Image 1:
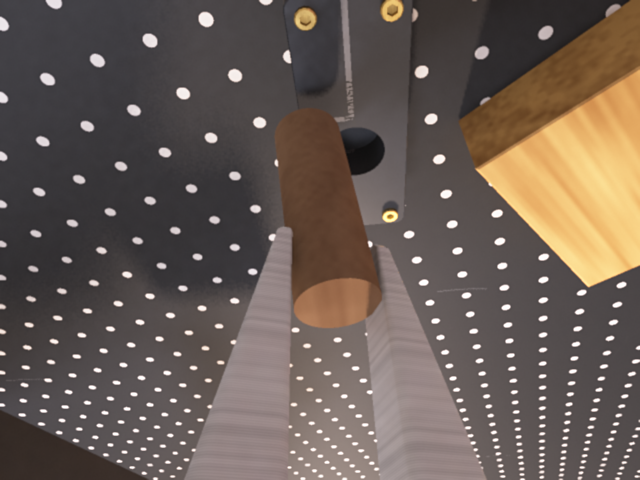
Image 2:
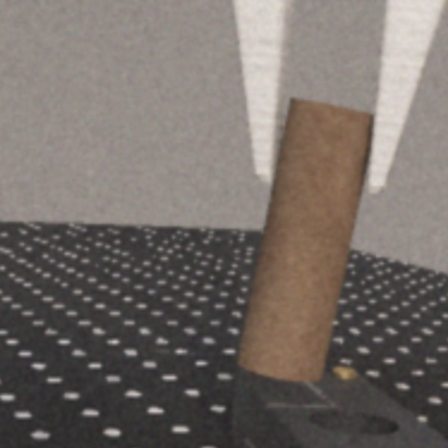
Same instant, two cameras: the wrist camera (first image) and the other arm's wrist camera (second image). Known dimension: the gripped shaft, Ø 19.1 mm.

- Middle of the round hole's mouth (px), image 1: (354, 152)
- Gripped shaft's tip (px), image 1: (307, 136)
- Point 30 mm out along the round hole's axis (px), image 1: (362, 218)
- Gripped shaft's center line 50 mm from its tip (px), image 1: (332, 272)
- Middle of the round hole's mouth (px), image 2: (354, 422)
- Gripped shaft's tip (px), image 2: (279, 368)
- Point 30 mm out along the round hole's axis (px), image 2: (369, 284)
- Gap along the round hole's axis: 8.0 mm
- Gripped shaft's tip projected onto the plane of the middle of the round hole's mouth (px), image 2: (276, 404)
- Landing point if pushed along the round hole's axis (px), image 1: (307, 120)
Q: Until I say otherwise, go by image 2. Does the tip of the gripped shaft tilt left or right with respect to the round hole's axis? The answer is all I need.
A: Left
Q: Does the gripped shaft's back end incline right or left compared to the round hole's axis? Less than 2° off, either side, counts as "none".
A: Right
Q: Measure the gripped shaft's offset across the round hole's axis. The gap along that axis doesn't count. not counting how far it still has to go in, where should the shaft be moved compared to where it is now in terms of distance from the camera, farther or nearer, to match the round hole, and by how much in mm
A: nearer, 9.4 mm
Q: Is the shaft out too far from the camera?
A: Yes
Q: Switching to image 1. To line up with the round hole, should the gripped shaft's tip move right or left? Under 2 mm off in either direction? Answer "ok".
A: Right
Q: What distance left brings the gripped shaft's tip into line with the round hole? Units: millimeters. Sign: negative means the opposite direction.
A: -14.3
